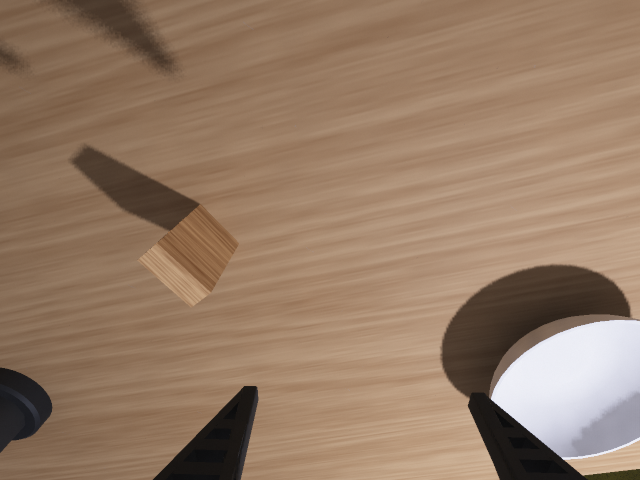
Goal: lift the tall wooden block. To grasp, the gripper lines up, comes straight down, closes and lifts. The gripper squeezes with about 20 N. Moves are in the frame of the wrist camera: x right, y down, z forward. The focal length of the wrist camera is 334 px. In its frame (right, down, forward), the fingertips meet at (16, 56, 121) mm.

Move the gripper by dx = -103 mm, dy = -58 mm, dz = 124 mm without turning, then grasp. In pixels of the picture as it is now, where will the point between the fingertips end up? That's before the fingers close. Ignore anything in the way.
(200, 238)

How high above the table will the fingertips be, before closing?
35 mm

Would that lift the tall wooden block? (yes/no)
yes

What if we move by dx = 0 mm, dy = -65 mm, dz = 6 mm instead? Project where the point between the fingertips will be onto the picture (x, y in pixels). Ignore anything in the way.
(361, 215)

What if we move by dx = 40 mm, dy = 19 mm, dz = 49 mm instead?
(429, 388)

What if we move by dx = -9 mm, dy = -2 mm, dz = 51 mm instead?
(333, 345)

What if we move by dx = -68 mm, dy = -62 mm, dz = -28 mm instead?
(132, 218)
